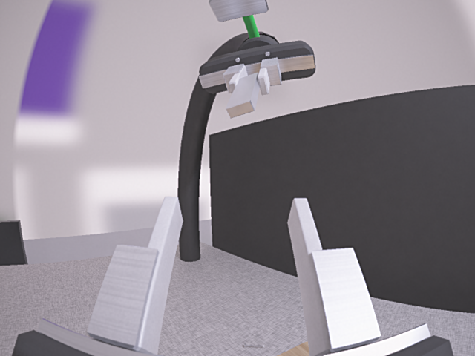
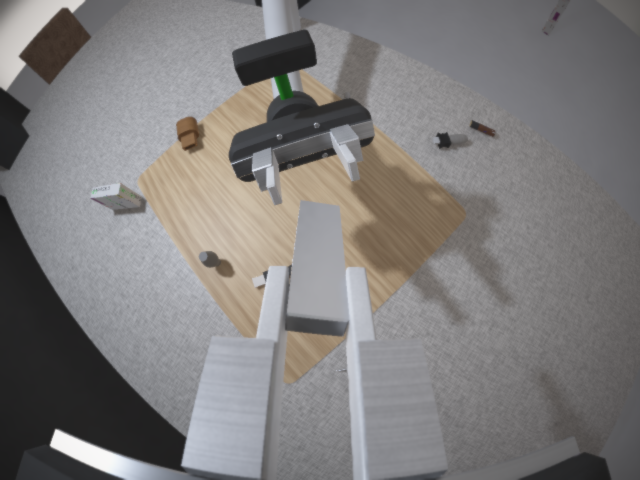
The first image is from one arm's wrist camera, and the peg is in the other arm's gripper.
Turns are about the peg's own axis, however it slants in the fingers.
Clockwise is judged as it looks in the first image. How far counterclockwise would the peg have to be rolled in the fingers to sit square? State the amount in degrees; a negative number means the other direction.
-8.4
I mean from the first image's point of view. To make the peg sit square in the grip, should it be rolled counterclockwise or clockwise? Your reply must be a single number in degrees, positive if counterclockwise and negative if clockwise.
-8.4
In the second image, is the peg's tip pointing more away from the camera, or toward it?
away
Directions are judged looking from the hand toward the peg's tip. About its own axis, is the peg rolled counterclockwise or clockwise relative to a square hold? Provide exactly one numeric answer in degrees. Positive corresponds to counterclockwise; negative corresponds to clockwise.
-8.4
